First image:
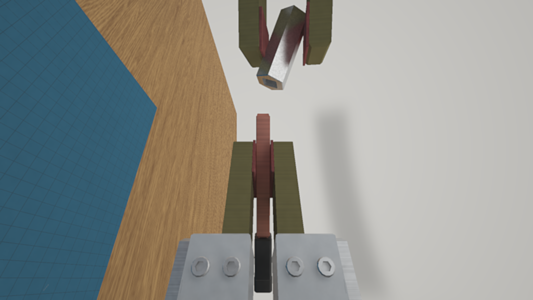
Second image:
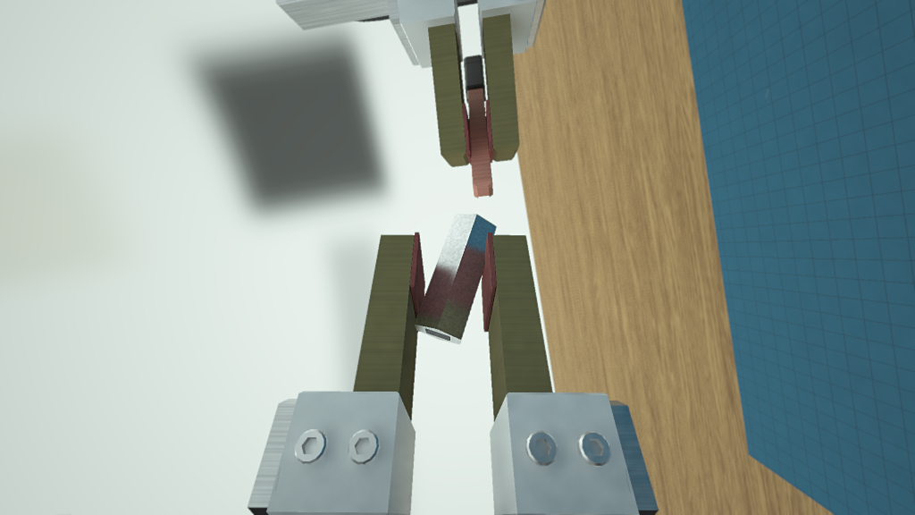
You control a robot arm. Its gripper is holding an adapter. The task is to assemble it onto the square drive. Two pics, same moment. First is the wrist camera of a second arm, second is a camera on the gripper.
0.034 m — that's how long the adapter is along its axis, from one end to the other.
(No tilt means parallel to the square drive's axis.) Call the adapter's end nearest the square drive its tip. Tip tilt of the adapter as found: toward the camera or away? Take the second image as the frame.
As found, the tip is tilted 10° toward the camera.
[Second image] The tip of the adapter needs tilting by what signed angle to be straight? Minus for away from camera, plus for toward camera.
-10°
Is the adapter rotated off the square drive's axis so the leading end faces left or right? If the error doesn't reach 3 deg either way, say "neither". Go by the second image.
right
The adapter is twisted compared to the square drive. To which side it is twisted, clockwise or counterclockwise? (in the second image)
Clockwise
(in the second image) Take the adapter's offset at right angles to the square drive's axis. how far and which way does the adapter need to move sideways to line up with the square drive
3.1 mm right
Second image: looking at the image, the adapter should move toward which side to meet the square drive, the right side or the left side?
the right side
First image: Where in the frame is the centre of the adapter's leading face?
(269, 83)
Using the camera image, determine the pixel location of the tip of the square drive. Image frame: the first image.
(263, 114)
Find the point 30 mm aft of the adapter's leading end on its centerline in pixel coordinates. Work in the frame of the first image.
(291, 25)
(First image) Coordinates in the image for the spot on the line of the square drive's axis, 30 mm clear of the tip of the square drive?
(263, 46)
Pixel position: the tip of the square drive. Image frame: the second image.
(483, 192)
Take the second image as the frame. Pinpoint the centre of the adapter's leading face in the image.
(475, 225)
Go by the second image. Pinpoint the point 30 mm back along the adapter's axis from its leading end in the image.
(442, 321)
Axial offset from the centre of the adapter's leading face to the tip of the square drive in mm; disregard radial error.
13.8 mm
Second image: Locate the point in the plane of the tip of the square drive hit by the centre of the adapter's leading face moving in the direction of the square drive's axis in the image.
(473, 192)
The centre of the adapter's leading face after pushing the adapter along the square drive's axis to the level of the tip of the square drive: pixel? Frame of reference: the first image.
(269, 113)
